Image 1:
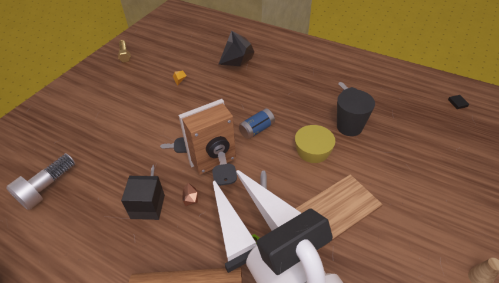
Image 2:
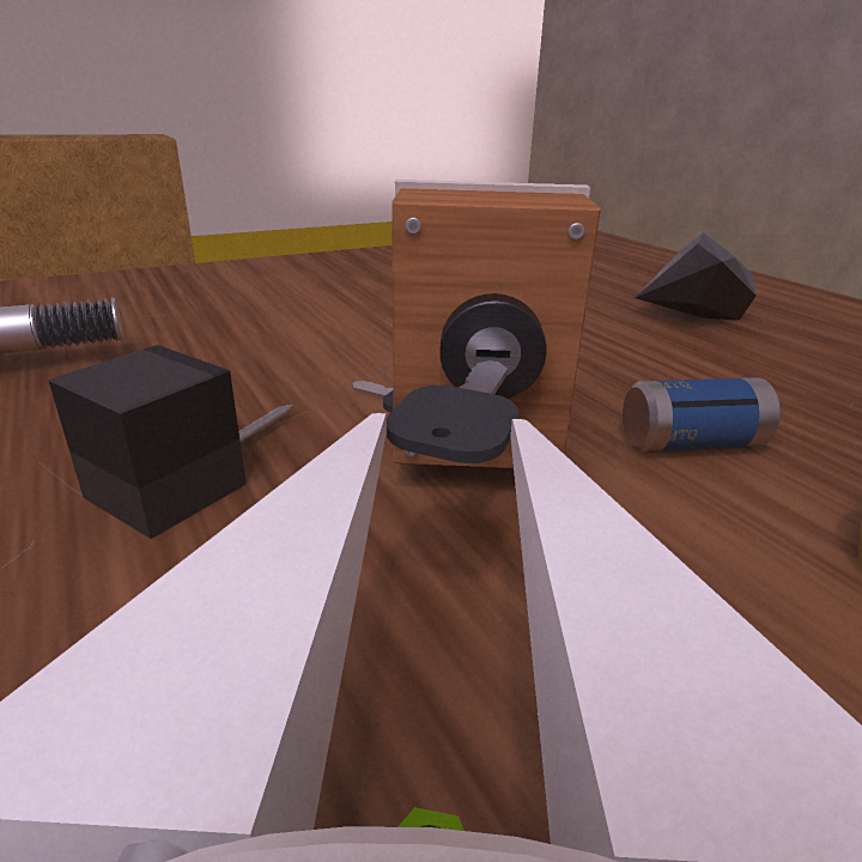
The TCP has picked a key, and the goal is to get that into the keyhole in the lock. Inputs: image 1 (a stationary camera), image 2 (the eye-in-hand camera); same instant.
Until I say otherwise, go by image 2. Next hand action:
Tilt the key's rear end 19° right, pivoting on its leading end. Shift the key 2 mm towards the camera. Then push it straight in.
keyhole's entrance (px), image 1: (219,149)
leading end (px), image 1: (220,152)
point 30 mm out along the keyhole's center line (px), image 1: (230,166)
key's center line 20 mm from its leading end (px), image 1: (223,165)
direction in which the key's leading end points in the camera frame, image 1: [-0.18, -0.75, 0.63]
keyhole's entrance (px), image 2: (493,353)
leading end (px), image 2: (494,364)
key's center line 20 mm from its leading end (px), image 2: (470,397)
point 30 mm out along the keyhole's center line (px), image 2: (498,402)
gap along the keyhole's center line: 4 mm
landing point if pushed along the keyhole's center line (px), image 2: (493,359)
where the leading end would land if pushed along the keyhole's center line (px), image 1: (219,150)
